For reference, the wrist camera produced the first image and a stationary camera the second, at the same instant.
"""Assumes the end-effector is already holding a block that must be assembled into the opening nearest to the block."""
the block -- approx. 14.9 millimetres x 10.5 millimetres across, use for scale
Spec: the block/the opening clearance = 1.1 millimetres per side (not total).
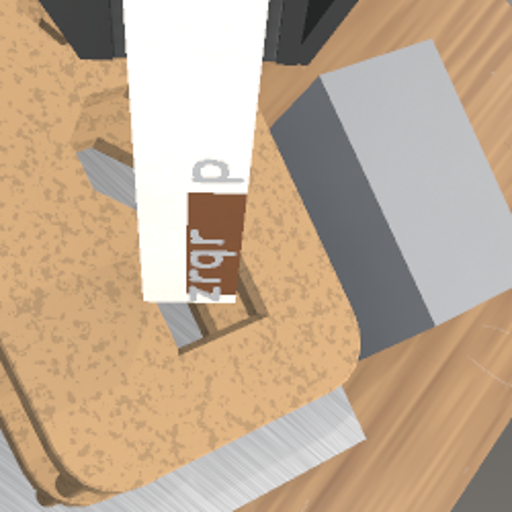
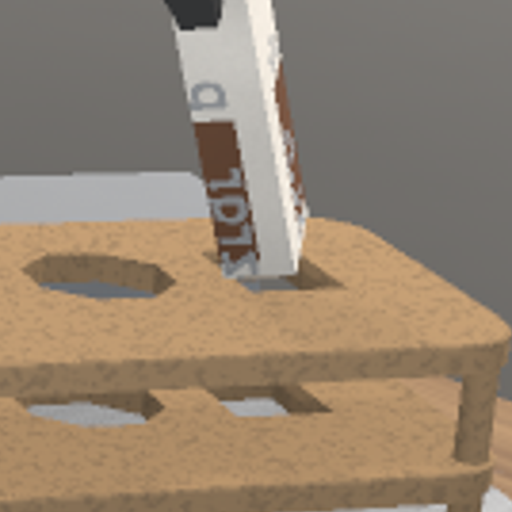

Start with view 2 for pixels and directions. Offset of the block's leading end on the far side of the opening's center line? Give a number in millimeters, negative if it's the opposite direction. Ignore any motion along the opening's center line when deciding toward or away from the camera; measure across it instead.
-4.9
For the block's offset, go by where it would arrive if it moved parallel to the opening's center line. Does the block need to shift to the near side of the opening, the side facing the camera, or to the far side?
far
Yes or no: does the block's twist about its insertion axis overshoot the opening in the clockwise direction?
Yes
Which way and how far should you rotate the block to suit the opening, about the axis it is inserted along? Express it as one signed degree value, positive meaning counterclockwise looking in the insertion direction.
+32°
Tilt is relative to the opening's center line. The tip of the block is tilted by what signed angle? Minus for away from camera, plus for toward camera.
-21°
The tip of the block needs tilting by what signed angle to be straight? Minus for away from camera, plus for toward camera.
+21°
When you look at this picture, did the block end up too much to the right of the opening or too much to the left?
left
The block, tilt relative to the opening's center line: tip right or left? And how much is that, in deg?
right, 13 degrees
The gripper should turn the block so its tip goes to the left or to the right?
So the tip goes to the left.
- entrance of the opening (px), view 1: (205,294)
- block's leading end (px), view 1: (189,275)
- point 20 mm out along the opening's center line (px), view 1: (258,252)
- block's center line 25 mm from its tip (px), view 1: (192,173)
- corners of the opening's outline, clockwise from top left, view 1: (147,276), (229,244), (261,311), (181,346)
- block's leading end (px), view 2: (266,246)
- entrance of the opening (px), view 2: (271,269)
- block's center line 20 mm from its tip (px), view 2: (245,134)
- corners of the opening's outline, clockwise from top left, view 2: (208,253), (287,251), (336,285), (255,288)
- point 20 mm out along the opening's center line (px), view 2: (285,137)
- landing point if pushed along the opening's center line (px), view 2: (262,278)
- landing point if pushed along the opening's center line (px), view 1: (179,285)
